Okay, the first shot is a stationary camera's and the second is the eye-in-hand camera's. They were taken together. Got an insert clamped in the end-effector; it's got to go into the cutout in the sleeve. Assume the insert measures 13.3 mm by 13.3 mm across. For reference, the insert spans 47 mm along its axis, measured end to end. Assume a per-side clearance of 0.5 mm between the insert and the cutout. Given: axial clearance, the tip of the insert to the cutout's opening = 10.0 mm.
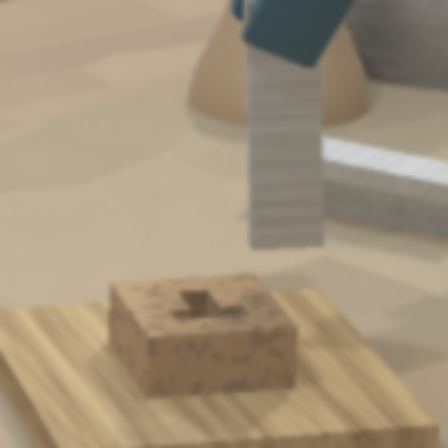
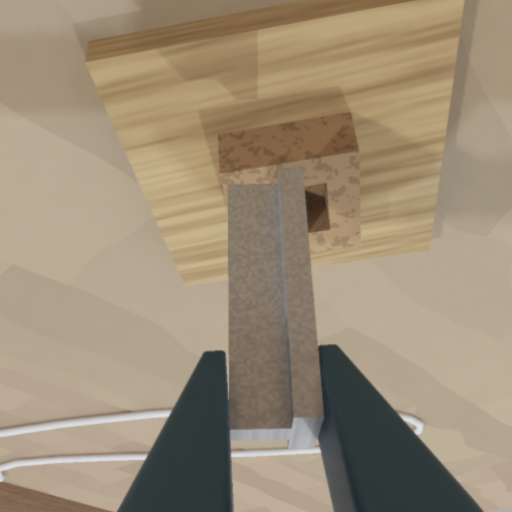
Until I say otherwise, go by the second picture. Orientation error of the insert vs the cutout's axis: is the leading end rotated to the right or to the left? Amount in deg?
right, 2°

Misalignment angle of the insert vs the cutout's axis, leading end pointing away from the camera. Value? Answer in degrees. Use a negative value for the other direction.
-3

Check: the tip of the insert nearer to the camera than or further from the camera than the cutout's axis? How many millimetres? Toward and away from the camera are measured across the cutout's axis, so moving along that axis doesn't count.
nearer, 16.4 mm

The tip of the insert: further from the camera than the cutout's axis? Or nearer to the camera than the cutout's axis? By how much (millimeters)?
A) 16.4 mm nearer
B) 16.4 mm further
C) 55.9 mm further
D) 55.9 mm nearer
A

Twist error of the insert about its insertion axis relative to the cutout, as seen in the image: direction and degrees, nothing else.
clockwise 10°

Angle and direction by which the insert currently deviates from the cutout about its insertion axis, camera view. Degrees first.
10° clockwise
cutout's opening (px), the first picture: [202, 304]
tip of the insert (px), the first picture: [283, 237]
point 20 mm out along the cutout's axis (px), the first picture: [207, 200]
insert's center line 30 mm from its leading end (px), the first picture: [280, 81]
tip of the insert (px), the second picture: [263, 193]
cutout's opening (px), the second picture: [296, 212]
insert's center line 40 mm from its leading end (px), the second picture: [272, 390]
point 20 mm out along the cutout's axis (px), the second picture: [305, 285]
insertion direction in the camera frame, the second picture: [-0.07, -0.86, 0.51]
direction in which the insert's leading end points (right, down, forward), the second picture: [-0.04, -0.89, 0.46]
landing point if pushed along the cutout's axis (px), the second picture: [260, 156]
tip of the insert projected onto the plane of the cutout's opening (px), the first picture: [281, 288]

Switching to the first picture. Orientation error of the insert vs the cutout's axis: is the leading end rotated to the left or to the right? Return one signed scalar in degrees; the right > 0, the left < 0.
+4

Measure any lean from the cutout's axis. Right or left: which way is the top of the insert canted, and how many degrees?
Left, 4 degrees
